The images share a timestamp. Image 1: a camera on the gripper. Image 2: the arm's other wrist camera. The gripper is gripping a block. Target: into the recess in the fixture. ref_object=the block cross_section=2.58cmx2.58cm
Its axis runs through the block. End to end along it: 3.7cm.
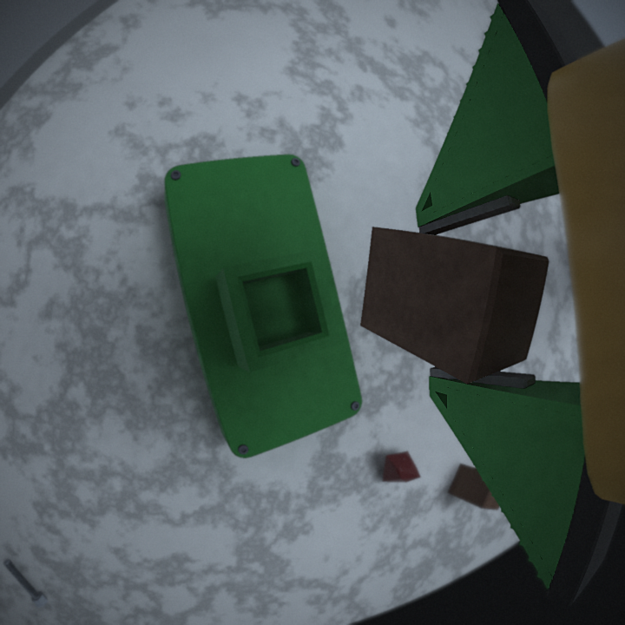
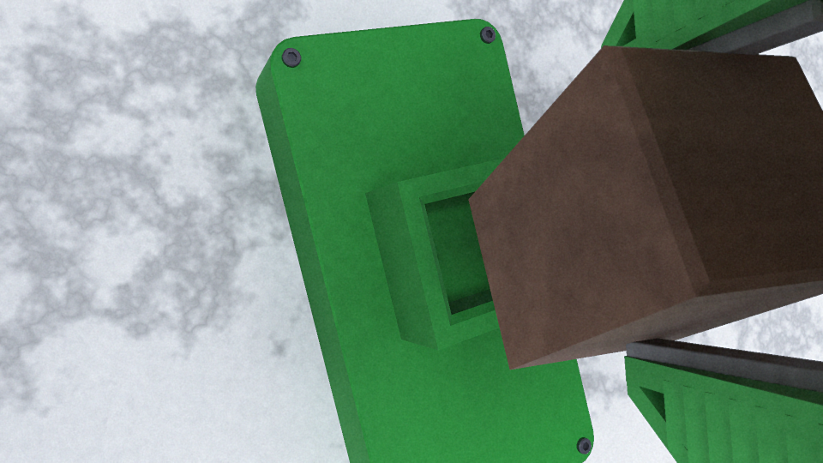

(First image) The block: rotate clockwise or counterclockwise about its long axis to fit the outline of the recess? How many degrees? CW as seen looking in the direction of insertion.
Counterclockwise, 11 degrees

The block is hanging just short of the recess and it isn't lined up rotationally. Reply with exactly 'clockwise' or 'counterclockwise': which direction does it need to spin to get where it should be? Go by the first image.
counterclockwise

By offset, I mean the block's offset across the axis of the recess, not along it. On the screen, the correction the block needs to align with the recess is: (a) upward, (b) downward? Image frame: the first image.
(b) downward

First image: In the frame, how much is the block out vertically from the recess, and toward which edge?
3 mm, toward the top edge

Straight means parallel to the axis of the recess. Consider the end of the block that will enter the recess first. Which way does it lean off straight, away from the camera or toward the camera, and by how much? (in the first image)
Toward the camera, 2°

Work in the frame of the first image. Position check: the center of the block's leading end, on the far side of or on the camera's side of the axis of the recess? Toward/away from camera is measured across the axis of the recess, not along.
Far side

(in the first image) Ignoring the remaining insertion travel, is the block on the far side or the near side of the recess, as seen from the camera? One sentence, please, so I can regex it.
It is on the far side.

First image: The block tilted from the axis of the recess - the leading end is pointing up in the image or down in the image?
Up
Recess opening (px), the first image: [285, 307]
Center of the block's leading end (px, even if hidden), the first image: [400, 276]
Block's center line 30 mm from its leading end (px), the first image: [490, 305]
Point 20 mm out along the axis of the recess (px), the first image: [305, 304]
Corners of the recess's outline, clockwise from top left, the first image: [243, 280], [308, 266], [324, 332], [261, 351]
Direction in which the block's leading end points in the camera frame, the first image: [-0.48, -0.28, 0.84]
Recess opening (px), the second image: [489, 245]
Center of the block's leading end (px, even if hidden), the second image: [560, 274]
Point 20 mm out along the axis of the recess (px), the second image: [540, 242]
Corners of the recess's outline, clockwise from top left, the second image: [428, 203], [521, 180], [546, 284], [455, 315]
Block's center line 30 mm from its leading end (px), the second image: [704, 186]
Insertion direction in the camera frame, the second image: [-0.41, 0.06, 0.91]
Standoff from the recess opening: 48 mm
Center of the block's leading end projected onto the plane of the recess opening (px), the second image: [426, 272]
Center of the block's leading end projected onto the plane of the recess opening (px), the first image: [325, 293]

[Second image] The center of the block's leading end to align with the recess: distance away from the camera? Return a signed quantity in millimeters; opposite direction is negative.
17

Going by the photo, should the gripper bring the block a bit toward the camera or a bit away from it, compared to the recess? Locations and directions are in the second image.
A bit away from the camera, 17 mm.

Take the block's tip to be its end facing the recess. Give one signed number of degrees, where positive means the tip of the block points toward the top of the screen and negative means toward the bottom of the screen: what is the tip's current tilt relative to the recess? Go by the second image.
-19

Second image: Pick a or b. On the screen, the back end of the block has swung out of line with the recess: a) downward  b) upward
b

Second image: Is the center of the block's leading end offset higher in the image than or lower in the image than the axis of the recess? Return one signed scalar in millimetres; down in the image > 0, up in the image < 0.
6

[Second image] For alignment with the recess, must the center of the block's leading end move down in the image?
No
